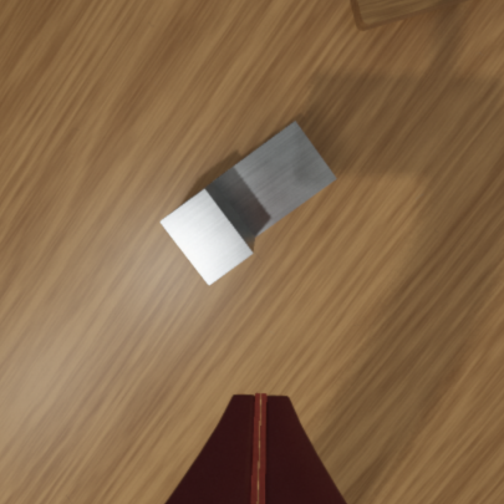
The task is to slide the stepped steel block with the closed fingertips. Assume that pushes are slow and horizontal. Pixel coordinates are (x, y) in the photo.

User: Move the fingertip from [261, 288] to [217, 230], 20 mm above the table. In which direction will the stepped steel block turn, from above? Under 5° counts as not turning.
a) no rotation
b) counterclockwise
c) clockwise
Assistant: c
